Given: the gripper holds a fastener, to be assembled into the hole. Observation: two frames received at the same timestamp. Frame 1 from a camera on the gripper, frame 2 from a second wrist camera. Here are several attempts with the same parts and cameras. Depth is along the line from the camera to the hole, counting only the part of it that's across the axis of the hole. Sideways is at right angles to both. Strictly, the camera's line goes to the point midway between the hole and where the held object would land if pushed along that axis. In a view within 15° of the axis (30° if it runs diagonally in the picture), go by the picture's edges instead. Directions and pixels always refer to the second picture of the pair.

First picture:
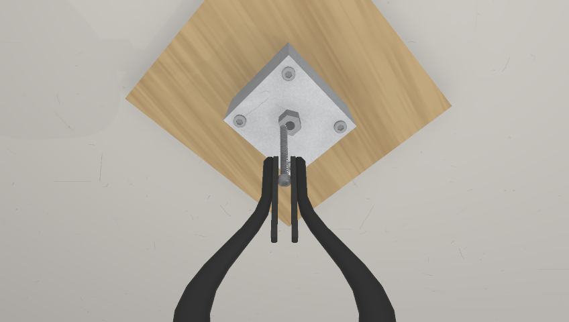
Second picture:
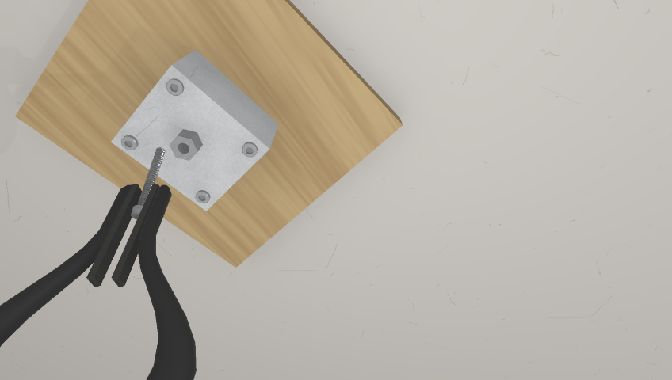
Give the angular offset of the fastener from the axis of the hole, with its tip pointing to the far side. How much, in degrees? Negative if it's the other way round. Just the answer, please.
-17
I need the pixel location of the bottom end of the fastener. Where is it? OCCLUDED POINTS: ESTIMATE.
(160, 149)
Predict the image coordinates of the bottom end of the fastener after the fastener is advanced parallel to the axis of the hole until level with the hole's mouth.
(173, 136)
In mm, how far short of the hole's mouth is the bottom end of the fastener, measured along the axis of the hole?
12.0 mm

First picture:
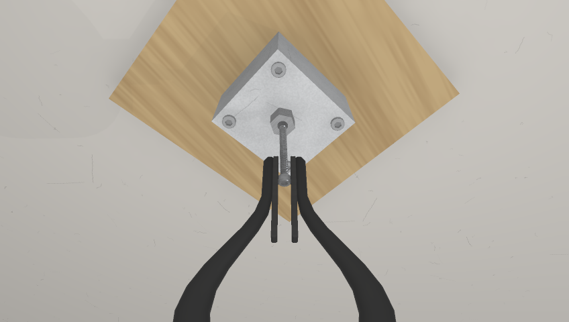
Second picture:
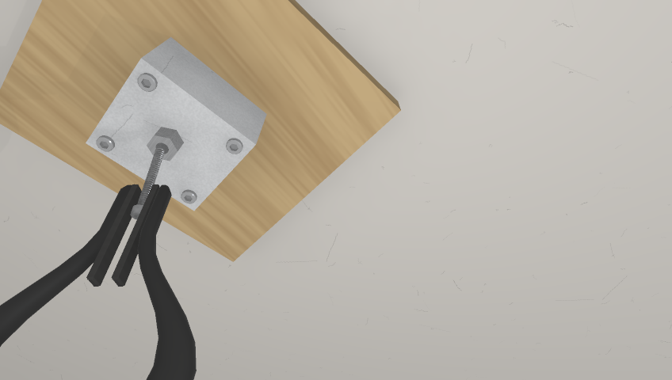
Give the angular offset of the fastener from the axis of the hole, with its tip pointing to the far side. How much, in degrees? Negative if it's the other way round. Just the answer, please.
-13
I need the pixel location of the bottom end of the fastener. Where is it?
(160, 150)
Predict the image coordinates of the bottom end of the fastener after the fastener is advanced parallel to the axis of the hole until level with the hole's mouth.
(162, 147)
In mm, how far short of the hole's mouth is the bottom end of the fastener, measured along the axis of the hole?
1.9 mm

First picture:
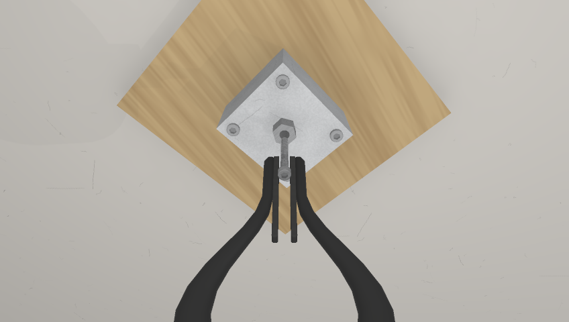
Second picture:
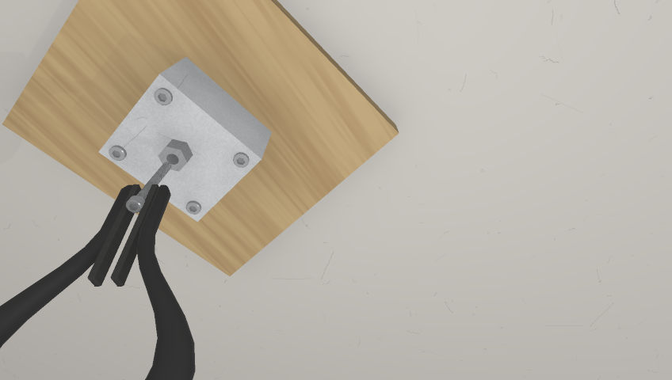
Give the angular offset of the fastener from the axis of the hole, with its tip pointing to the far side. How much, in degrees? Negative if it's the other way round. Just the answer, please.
0
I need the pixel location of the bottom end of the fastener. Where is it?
(167, 165)
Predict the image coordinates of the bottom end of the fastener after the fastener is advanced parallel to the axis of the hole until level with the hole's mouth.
(172, 159)
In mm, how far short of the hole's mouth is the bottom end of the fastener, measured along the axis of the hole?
5.0 mm

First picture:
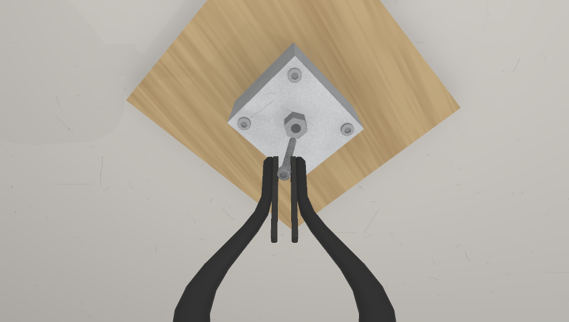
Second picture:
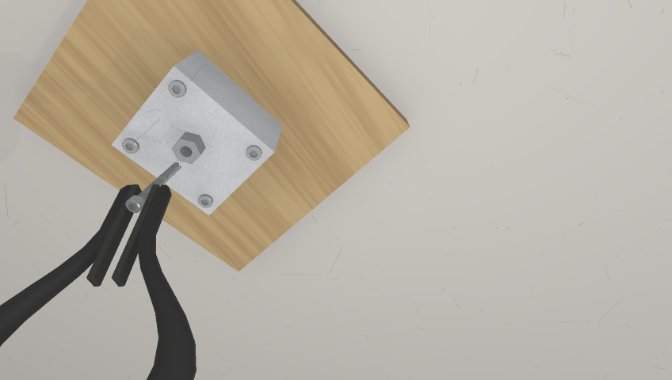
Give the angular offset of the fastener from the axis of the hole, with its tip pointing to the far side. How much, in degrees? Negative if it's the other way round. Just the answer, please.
-6
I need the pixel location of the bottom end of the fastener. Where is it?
(177, 165)
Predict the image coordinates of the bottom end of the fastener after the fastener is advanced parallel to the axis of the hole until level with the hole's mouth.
(183, 157)
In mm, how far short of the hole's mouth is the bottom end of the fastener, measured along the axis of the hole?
6.5 mm

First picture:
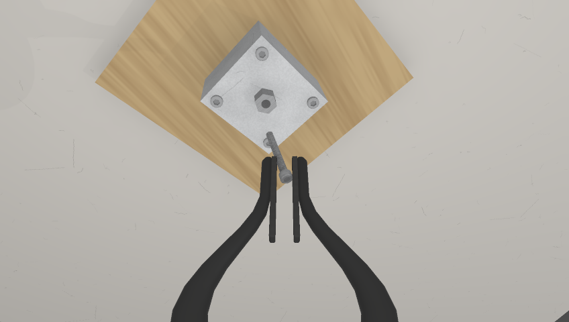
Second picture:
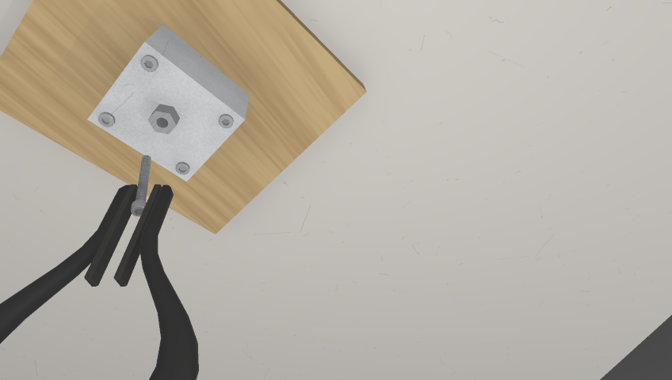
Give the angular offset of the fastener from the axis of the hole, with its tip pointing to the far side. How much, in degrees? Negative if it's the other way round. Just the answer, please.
0
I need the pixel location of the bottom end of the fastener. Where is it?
(146, 158)
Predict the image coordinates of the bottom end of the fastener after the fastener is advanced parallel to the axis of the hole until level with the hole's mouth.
(163, 128)
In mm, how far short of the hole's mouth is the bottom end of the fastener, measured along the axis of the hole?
23.5 mm
